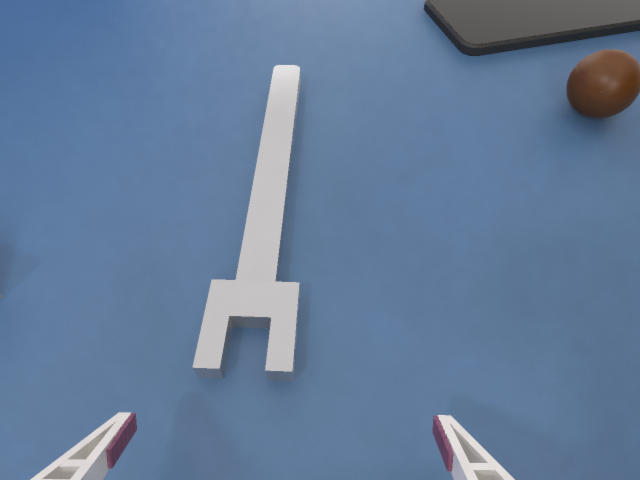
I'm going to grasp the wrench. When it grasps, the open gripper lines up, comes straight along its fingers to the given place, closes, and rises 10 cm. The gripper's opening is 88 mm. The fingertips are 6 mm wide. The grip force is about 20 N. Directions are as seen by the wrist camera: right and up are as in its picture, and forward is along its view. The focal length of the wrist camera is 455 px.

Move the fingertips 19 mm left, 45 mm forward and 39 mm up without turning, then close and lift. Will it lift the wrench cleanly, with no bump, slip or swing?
No.

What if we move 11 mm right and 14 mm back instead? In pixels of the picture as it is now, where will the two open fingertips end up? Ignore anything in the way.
[157, 441] and [486, 444]
